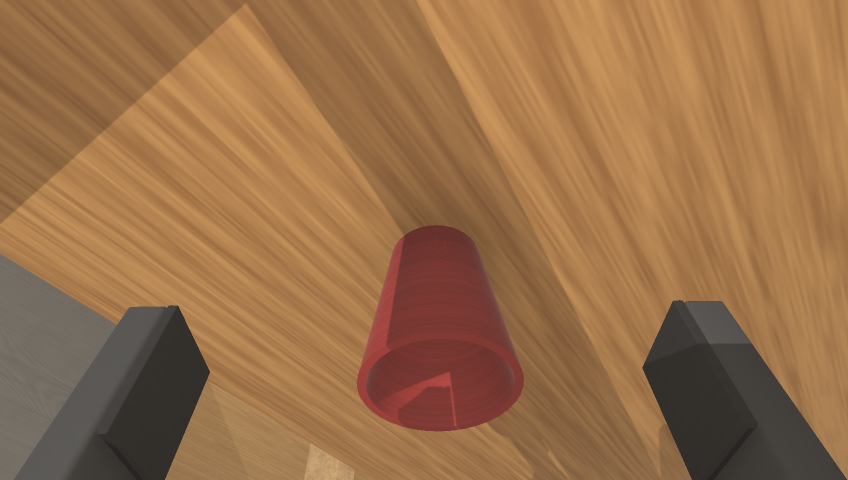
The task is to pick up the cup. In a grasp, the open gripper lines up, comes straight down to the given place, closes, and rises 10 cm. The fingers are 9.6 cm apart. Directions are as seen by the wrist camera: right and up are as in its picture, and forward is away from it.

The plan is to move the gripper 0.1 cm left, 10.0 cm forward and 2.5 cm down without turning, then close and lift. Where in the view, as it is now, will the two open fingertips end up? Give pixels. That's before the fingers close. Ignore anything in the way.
[308, 348] and [535, 346]

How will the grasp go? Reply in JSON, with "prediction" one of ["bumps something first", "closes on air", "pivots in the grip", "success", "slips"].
{"prediction": "success"}

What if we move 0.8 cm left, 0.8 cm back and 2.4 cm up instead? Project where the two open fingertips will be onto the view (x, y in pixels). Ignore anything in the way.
[136, 225] and [634, 220]

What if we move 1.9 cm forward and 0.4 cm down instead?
[233, 339] and [617, 335]

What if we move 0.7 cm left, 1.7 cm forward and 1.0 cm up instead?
[202, 285] and [594, 281]
